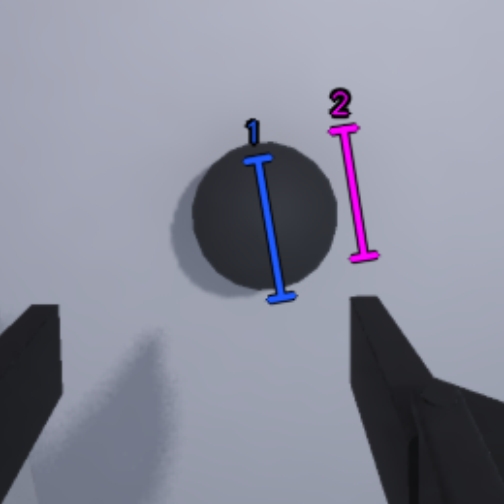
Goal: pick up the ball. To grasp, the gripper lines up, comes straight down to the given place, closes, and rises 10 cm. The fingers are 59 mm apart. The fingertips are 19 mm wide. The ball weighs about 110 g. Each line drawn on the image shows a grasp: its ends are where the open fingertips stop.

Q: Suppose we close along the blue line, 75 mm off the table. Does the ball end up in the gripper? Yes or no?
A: No
